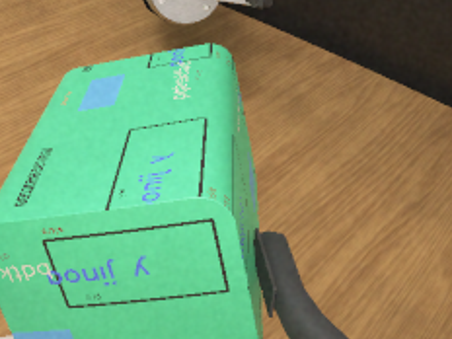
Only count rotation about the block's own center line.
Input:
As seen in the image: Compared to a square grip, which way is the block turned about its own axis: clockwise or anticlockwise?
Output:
anticlockwise
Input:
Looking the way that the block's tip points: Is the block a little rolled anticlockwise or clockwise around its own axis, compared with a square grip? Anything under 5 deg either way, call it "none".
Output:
anticlockwise
